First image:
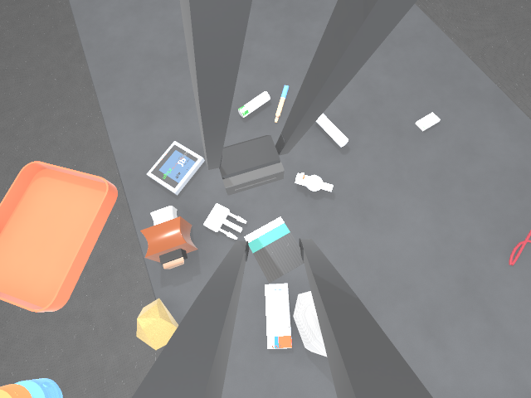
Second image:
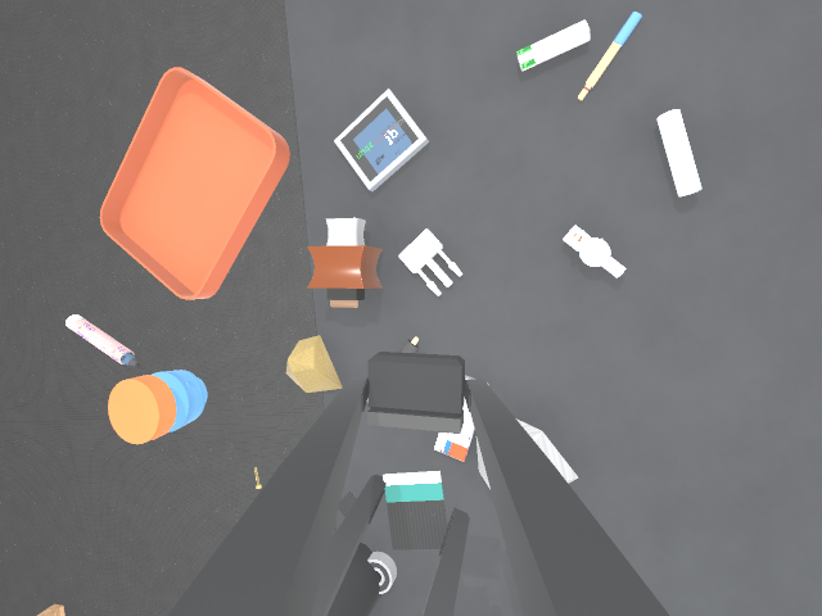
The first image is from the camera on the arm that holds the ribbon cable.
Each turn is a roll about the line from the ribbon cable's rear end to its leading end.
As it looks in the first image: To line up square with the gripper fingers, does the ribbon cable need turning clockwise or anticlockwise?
clockwise
